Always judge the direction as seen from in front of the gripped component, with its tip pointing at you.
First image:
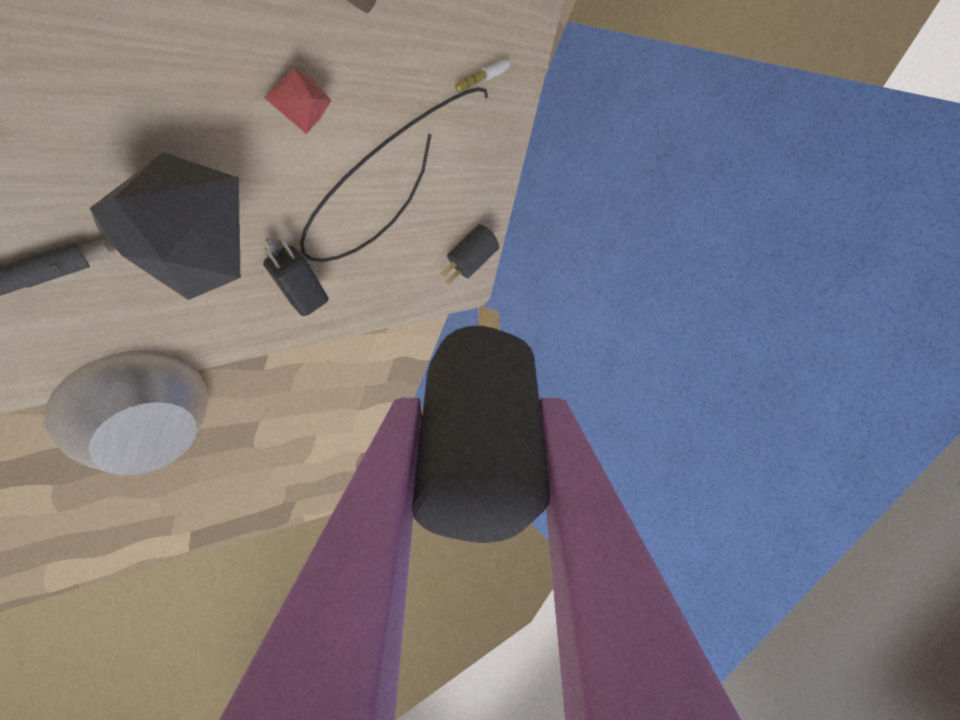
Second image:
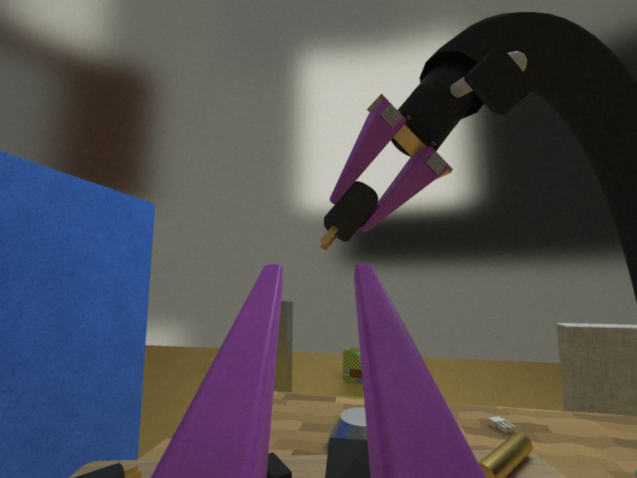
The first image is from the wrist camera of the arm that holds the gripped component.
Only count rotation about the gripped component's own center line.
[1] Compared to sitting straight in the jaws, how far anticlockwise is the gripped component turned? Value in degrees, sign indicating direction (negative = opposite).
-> 24.7
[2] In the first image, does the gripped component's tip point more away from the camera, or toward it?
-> Away
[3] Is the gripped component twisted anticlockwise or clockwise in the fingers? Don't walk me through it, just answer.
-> Anticlockwise
